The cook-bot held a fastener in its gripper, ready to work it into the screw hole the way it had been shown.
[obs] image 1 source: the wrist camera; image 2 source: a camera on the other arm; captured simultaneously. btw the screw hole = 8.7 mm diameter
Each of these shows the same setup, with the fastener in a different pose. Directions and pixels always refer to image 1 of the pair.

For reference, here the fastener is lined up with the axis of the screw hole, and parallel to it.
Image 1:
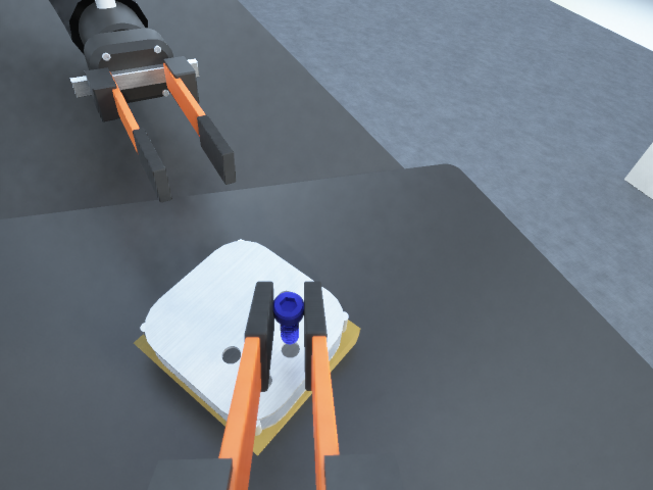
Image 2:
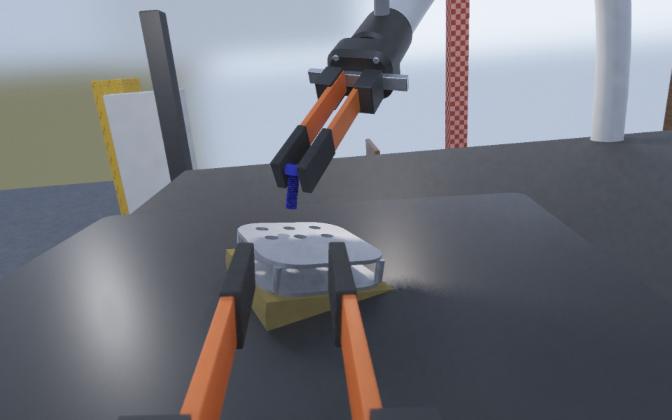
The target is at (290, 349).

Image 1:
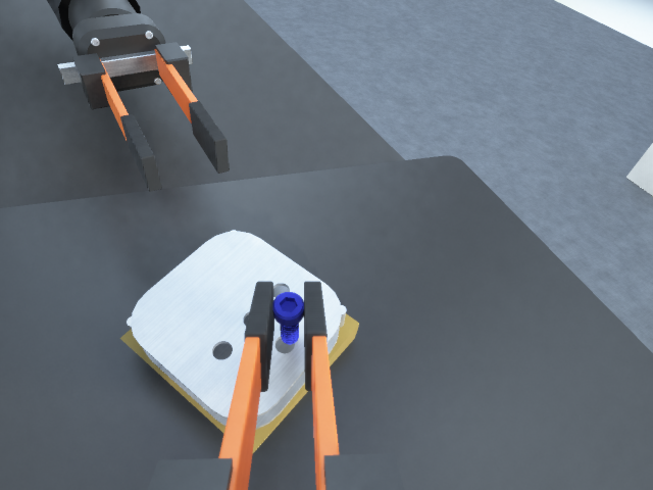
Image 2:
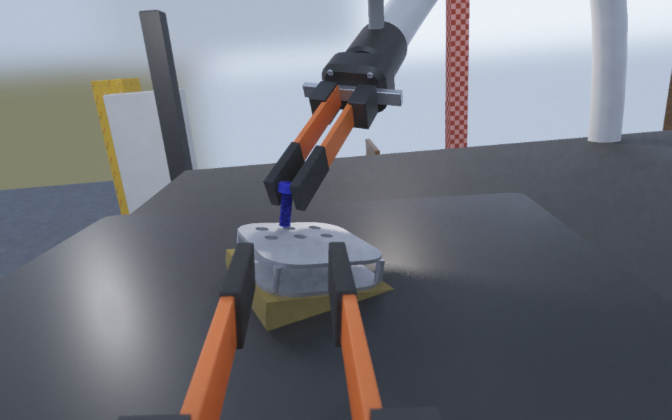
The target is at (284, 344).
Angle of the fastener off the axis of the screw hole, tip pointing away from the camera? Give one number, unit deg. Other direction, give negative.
0
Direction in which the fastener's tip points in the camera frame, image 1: [-0.05, 0.59, 0.81]

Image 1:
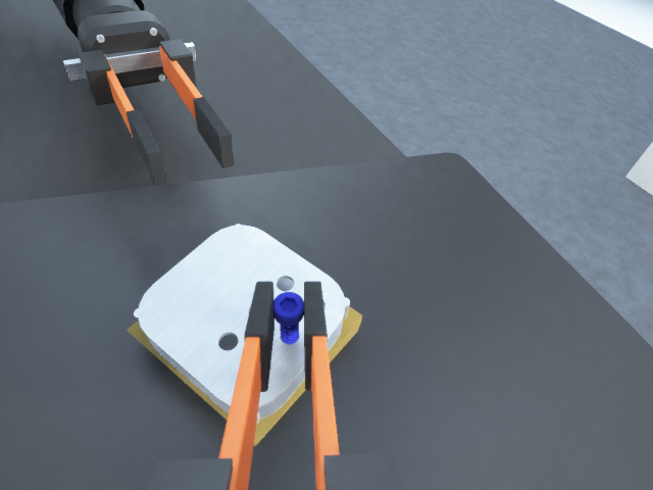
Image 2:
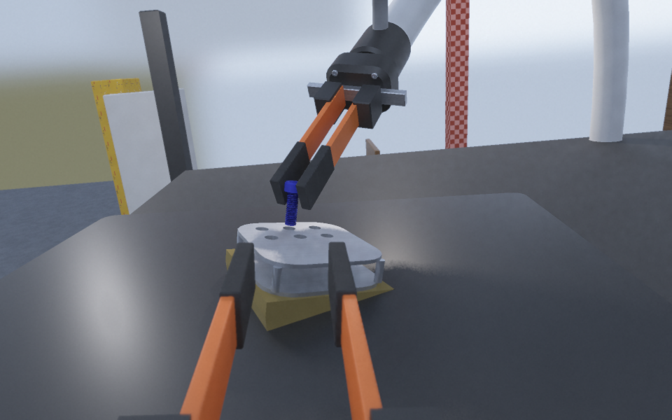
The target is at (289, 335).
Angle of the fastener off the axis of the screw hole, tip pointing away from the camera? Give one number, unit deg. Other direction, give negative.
0
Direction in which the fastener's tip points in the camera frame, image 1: [-0.05, 0.59, 0.81]

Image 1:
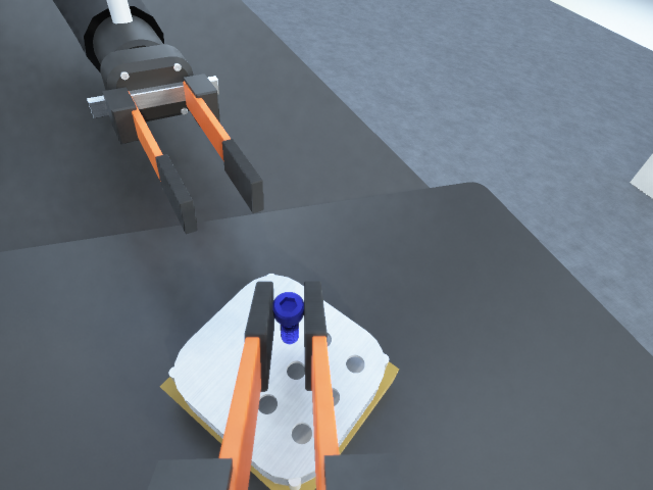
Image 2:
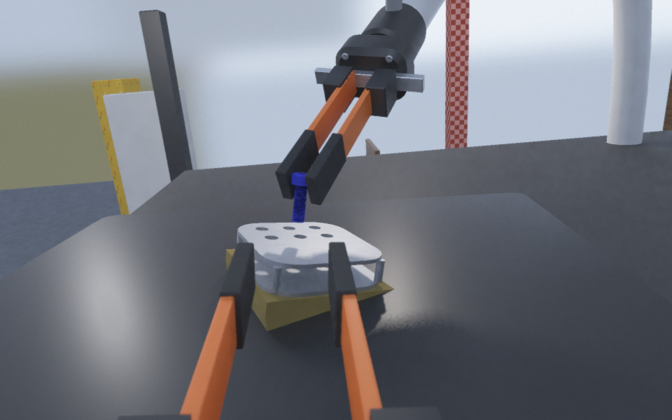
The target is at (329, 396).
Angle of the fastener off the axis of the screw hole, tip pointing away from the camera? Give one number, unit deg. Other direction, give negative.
0
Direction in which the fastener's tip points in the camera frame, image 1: [-0.05, 0.59, 0.81]
